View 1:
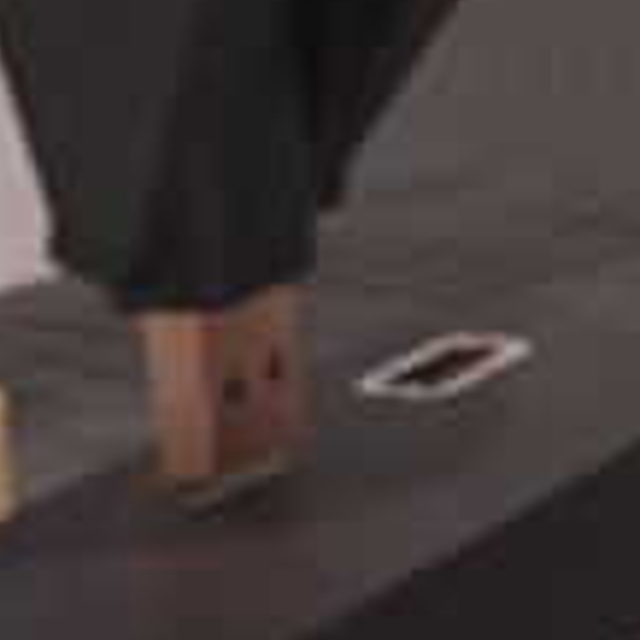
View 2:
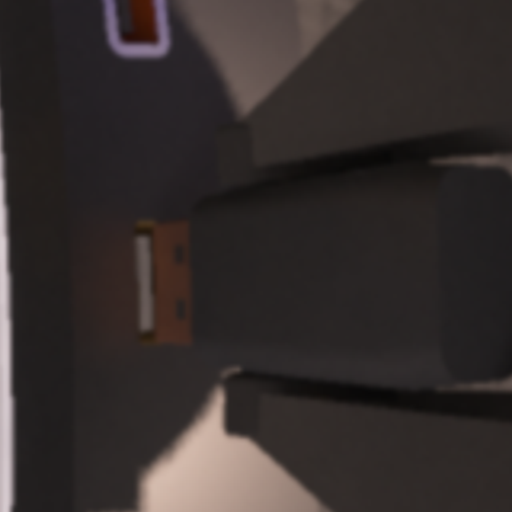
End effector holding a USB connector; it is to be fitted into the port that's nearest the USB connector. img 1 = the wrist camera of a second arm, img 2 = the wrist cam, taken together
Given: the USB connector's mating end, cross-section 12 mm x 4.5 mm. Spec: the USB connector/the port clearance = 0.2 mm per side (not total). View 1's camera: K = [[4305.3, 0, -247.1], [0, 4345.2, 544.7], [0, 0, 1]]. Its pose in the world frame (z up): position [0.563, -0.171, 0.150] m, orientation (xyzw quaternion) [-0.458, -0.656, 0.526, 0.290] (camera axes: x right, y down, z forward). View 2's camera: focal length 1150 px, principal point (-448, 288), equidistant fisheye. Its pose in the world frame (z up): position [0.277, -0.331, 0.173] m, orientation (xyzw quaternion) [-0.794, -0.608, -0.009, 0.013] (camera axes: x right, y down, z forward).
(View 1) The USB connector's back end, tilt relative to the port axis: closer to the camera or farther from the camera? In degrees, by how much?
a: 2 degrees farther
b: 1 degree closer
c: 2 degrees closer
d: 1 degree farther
a
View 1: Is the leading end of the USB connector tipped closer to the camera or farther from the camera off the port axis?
Closer
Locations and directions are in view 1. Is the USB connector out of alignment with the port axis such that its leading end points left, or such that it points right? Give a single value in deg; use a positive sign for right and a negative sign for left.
3
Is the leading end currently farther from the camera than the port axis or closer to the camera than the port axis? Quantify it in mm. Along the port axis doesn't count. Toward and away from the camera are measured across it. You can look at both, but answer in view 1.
Closer, 0.5 mm
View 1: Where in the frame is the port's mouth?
(225, 480)
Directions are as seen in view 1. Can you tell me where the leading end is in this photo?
(237, 460)
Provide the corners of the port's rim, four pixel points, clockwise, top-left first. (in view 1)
(147, 501), (241, 453), (301, 459), (208, 508)
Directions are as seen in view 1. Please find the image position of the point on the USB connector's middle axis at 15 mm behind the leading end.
(209, 245)
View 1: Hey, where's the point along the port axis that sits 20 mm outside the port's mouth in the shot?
(204, 194)
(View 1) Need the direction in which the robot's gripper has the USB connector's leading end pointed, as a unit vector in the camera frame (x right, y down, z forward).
[0.15, 0.96, 0.24]
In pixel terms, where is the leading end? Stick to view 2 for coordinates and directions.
(172, 282)
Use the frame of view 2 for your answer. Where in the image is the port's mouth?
(156, 283)
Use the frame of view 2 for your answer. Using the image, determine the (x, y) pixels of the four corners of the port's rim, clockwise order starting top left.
(134, 223), (172, 222), (177, 342), (138, 344)
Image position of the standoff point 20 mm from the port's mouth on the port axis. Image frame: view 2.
(270, 280)
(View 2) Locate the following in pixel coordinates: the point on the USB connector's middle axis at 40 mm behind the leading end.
(422, 275)
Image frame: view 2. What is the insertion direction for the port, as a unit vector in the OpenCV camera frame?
[-0.03, 0.01, 1.00]
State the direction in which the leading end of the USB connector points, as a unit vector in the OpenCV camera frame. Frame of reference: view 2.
[0.03, 0.01, 1.00]
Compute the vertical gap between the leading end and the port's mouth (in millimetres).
1.5 mm
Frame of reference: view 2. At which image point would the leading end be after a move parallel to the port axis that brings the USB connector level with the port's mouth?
(164, 282)
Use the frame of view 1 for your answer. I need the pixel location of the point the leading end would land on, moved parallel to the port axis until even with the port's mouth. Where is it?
(238, 481)
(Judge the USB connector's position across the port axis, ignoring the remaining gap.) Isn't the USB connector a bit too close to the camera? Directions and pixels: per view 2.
No
